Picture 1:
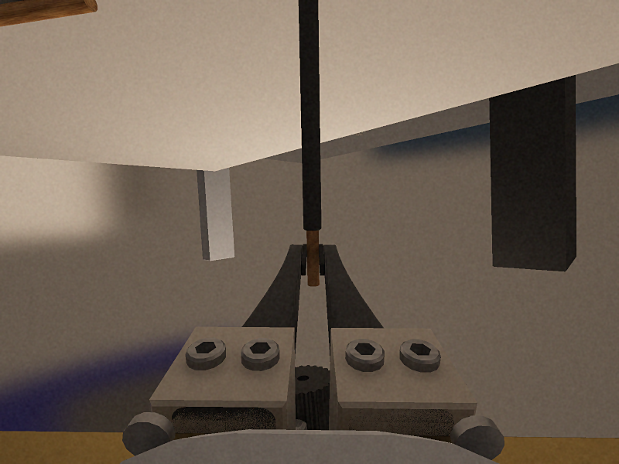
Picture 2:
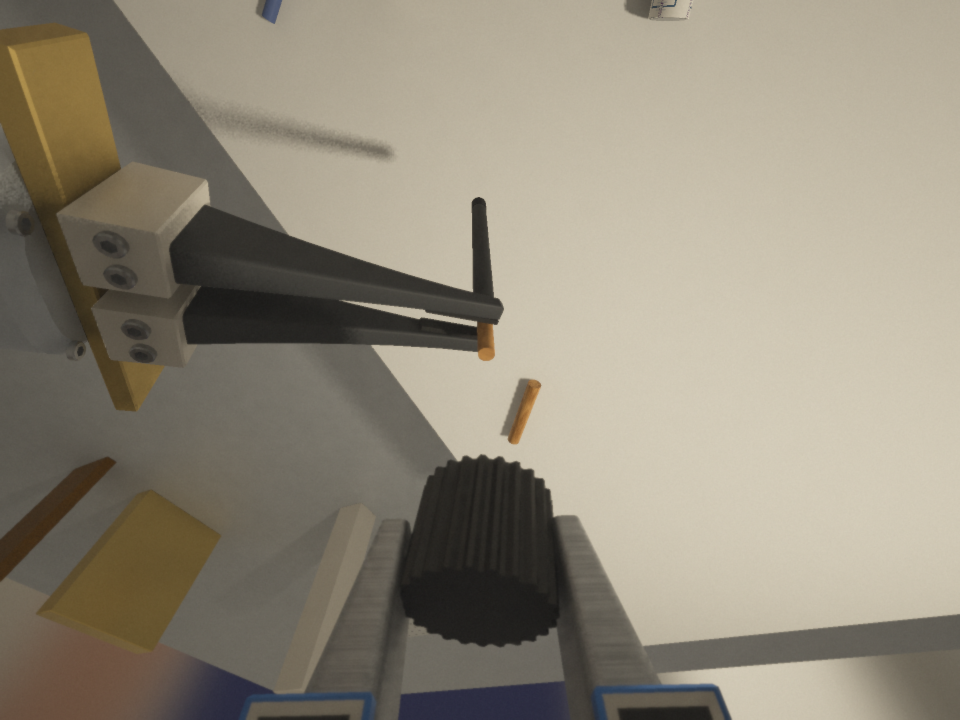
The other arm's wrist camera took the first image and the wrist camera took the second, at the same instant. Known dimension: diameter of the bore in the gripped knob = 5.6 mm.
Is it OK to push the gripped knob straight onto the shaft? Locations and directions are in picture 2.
No. Tilt the gripped knob's rear end 6 degrees to the right and 7 degrees away from the viewer, pivoting on its leading end. Move the gripped knob 1 mm to the right and 6 mm toward the viewer. Then push it straight on.
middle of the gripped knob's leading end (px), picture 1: (303, 378)
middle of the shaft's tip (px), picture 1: (313, 284)
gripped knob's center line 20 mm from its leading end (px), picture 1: (306, 420)
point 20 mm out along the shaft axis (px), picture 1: (314, 327)
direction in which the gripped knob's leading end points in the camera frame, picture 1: [-0.08, -1.00, 0.01]
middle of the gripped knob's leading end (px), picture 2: (487, 499)
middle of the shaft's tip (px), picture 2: (486, 354)
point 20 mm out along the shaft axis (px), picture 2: (488, 401)
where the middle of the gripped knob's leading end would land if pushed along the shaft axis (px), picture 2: (482, 368)
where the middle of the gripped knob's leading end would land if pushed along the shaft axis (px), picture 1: (300, 284)
